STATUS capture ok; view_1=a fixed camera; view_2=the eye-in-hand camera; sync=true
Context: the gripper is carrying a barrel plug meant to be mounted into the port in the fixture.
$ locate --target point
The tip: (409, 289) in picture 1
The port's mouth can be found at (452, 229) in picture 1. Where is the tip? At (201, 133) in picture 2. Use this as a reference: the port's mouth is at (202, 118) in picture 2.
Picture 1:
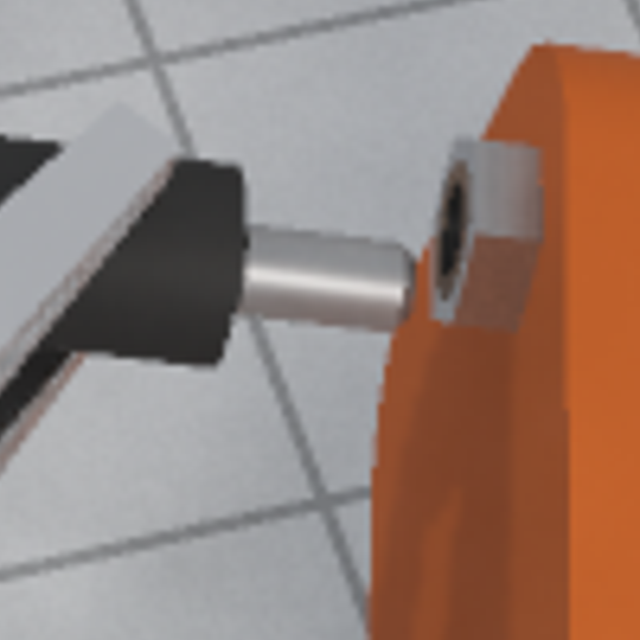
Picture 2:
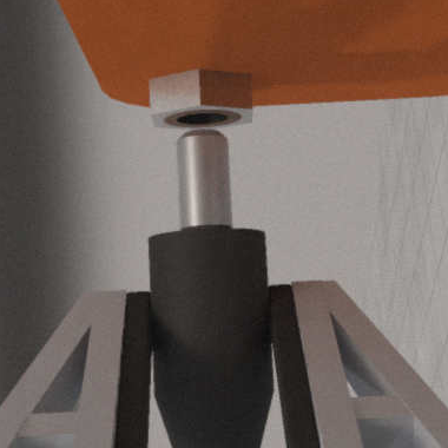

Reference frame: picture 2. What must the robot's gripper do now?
Shift the barrel plug 0.44 cm farther from the camera. Then guide it straight in.
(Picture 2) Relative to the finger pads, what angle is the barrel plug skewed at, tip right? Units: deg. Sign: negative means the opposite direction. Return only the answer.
0
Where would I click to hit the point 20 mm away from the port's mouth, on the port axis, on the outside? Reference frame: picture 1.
(120, 189)
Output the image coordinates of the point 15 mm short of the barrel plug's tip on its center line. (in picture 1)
(157, 258)
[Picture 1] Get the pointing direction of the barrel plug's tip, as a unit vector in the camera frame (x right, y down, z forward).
[0.99, 0.12, -0.01]
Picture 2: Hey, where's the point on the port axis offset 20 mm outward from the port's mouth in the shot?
(211, 300)
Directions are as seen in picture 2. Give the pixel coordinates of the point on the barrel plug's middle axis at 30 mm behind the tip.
(215, 422)
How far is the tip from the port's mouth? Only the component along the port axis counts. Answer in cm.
0.26 cm
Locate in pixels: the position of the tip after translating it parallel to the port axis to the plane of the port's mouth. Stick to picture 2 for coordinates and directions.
(200, 109)
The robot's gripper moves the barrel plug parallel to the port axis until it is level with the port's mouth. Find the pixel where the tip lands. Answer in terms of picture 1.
(452, 294)
